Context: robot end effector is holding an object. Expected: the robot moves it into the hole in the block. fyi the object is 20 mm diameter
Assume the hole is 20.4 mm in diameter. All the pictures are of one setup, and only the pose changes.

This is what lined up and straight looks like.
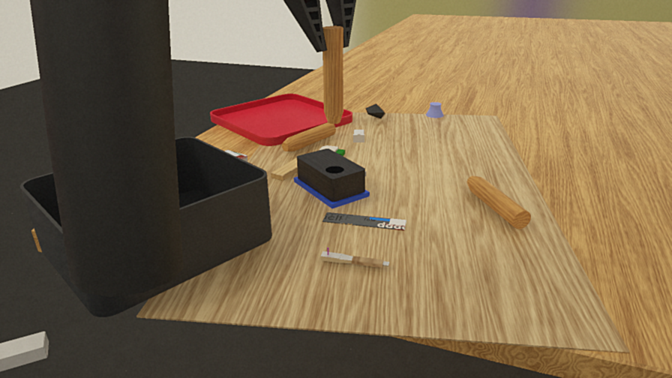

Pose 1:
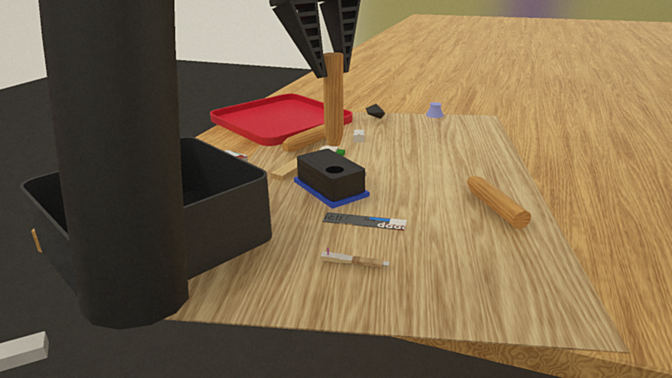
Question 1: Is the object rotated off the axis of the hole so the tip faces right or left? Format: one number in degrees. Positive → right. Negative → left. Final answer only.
0
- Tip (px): [334, 144]

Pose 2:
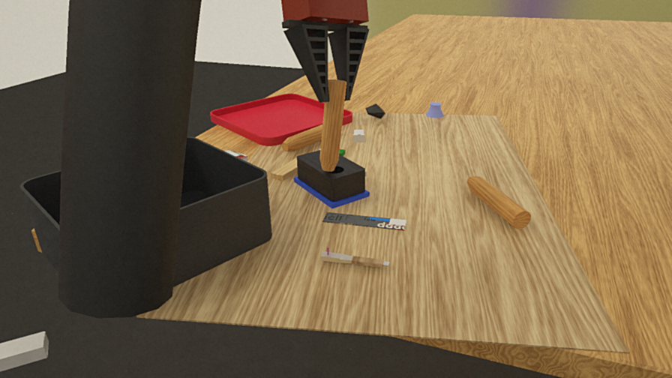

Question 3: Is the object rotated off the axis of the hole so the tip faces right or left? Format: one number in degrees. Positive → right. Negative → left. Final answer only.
-6
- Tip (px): [328, 169]

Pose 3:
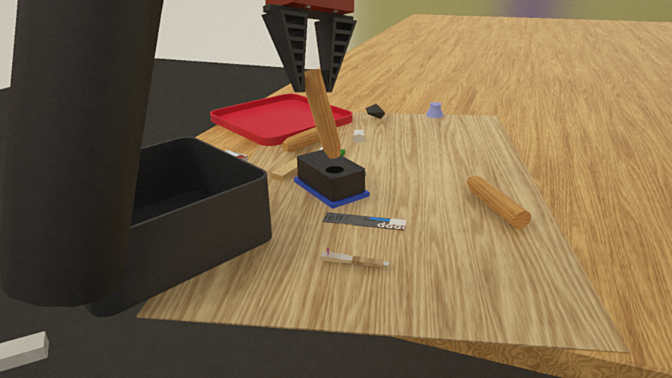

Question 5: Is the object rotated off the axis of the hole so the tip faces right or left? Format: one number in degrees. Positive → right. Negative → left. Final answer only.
+14
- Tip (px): [334, 155]

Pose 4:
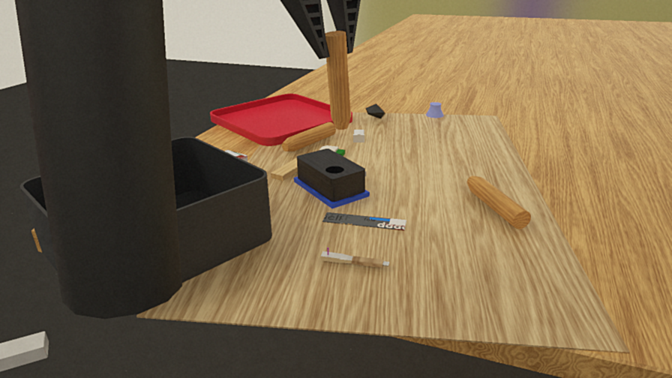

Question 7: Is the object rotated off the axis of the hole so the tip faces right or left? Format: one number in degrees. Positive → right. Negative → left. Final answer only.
+4
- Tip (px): [341, 127]

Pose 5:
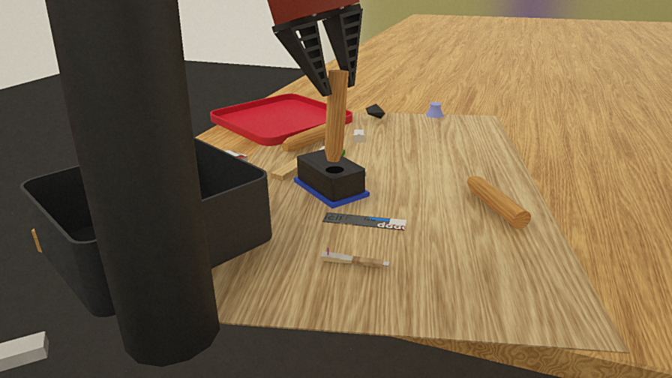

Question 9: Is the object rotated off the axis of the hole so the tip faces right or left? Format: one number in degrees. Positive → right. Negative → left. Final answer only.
-4
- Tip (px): [333, 160]

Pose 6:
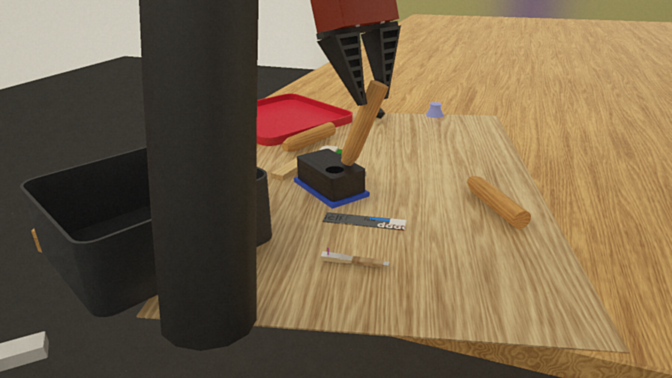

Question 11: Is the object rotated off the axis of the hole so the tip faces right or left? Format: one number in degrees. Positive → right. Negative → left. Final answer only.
-21
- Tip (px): [346, 162]

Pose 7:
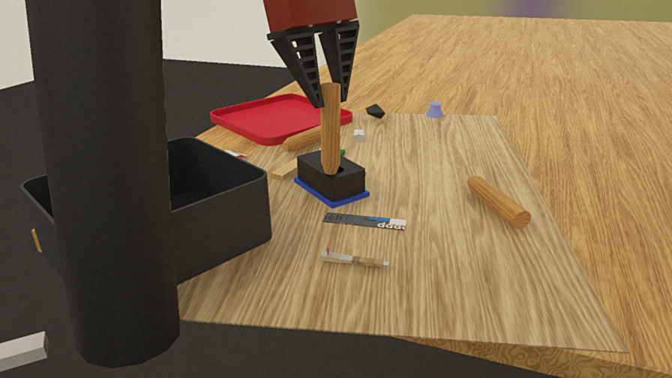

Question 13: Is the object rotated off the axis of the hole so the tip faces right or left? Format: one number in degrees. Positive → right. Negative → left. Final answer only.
-1
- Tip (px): [330, 172]
